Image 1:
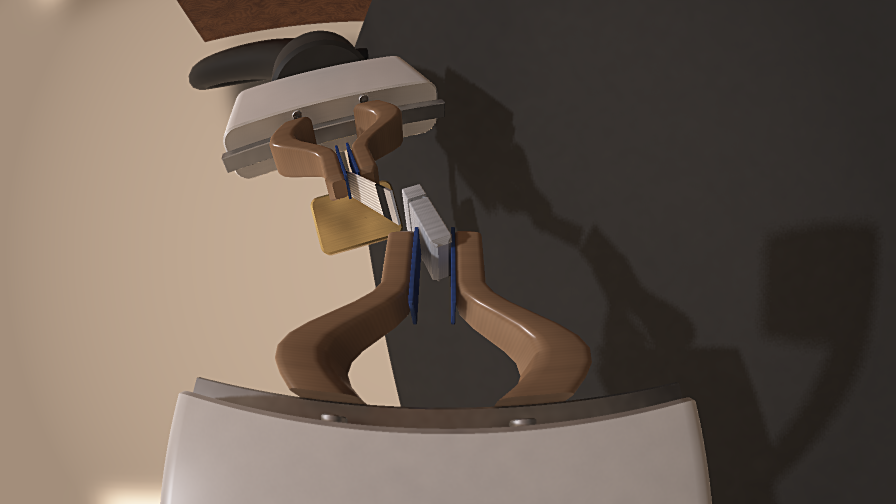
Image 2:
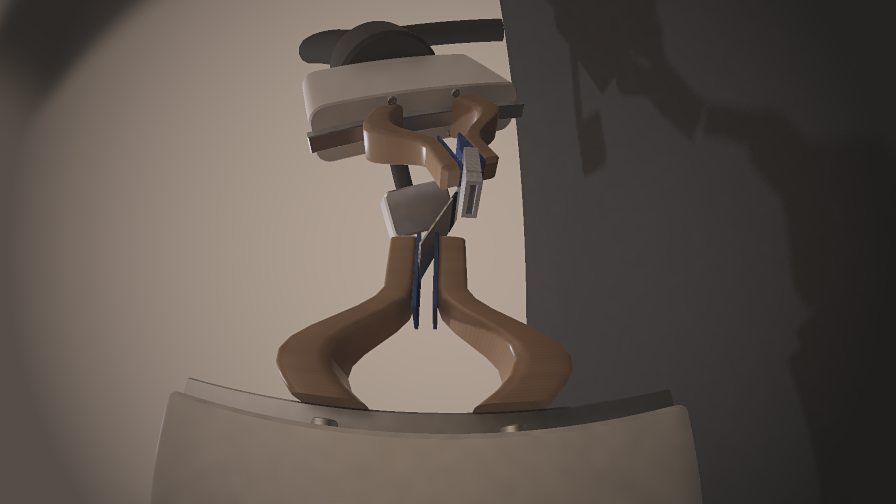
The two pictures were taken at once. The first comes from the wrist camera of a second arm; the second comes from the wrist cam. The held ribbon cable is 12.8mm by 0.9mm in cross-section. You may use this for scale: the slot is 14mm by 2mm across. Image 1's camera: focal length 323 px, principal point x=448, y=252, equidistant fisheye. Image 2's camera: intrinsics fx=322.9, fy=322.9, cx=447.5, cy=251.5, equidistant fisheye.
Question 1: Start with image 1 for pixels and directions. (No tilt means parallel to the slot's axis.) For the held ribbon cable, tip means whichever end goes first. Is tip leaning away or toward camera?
toward

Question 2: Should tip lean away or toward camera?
away

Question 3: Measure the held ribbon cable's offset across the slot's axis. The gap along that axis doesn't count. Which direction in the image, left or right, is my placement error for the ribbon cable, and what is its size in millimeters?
Left, 5.1 mm

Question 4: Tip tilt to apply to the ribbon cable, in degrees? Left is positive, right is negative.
+20.8°

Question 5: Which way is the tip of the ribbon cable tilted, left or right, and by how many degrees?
Right, 20.8 degrees

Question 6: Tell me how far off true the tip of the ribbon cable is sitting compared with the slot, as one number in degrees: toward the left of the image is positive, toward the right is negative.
-20.8°
